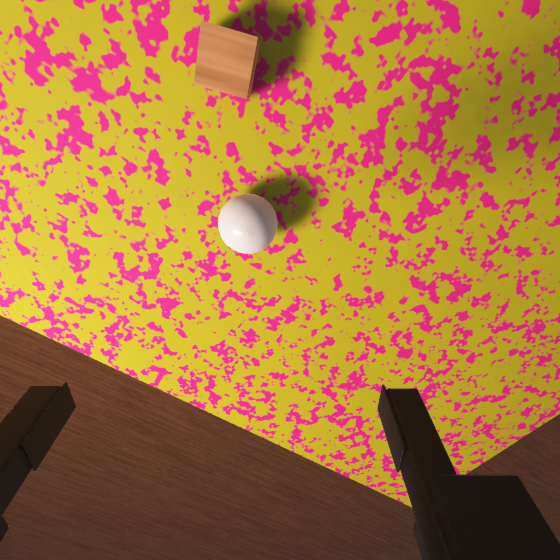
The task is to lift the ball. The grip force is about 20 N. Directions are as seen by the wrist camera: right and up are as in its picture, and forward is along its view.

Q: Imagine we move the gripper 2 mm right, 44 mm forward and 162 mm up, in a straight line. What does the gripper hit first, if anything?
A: Nothing

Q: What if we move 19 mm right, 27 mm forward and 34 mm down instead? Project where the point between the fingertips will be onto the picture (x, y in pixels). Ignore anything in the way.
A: [281, 454]

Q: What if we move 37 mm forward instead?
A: [238, 369]
